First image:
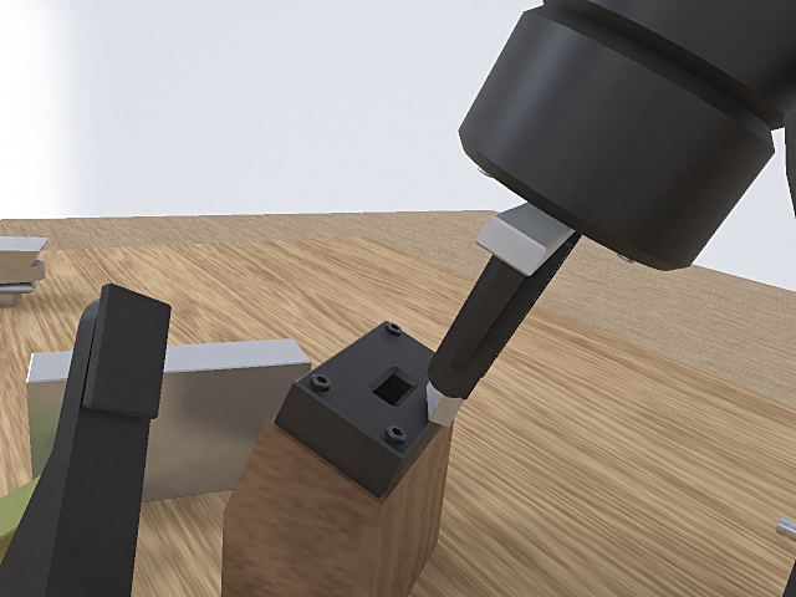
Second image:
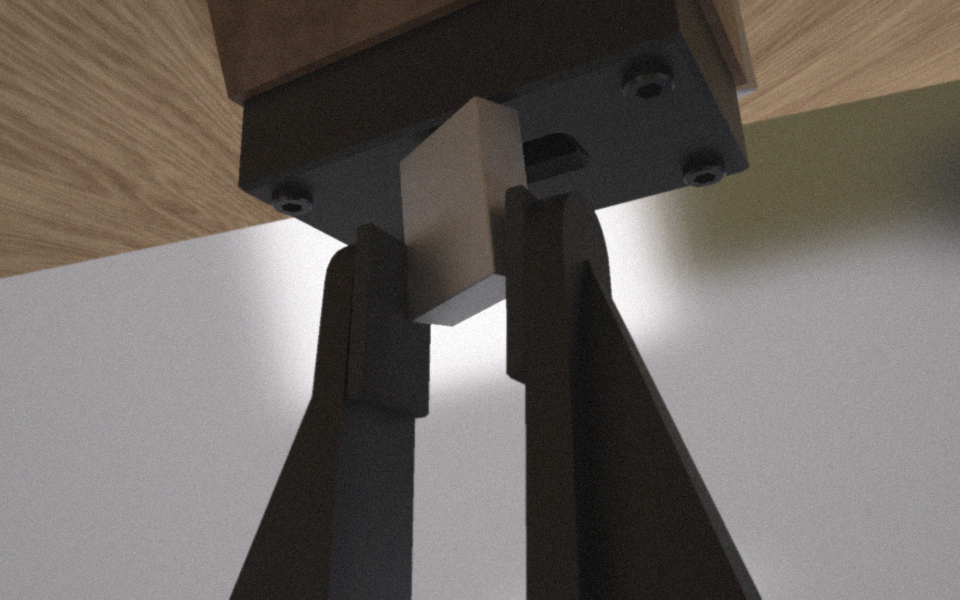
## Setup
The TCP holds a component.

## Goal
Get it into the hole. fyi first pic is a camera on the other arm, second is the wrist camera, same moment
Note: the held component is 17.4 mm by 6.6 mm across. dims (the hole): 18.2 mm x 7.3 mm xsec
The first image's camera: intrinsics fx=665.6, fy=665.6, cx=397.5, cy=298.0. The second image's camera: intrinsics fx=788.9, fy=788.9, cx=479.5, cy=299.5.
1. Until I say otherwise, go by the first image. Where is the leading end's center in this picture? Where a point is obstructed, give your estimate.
[437, 406]

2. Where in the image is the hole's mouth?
[394, 385]

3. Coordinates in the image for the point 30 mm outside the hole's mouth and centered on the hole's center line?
[439, 306]

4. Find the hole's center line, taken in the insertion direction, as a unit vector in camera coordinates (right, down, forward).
[-0.43, 0.82, 0.39]

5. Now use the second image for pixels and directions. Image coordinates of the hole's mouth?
[510, 169]

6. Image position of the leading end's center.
[455, 137]

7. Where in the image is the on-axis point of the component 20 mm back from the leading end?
[469, 285]

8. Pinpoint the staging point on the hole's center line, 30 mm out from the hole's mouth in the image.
[523, 375]

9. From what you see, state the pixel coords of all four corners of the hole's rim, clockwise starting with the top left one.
[442, 175], [559, 139], [580, 162], [468, 195]

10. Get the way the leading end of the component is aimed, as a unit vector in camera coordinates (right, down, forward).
[-0.09, -0.94, 0.33]

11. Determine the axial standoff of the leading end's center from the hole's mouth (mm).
1.9 mm

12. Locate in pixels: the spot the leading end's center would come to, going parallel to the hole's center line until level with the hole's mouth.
[455, 123]

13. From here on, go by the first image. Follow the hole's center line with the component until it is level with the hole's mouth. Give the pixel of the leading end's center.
[434, 411]

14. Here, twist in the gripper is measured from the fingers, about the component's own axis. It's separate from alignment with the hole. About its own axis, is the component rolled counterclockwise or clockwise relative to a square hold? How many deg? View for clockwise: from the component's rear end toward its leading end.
counterclockwise, 25°

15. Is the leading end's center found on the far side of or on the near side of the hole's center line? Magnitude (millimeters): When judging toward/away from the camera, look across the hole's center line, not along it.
near side, 1.2 mm

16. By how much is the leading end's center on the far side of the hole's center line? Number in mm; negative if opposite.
-1.2

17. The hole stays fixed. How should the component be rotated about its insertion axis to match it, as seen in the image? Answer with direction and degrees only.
clockwise 25 degrees

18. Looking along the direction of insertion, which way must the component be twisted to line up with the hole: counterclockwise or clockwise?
clockwise

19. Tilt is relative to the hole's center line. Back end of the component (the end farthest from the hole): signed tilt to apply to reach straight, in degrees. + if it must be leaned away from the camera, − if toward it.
2°

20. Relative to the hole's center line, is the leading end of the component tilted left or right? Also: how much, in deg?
right, 2°

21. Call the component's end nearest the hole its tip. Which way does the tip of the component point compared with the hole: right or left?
Right

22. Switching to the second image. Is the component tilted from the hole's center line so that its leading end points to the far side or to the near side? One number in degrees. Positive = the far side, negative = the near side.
0

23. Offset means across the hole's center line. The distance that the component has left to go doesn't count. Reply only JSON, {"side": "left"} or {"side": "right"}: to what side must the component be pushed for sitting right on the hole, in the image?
{"side": "right"}

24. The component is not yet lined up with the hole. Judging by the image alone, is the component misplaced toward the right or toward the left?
Toward the left
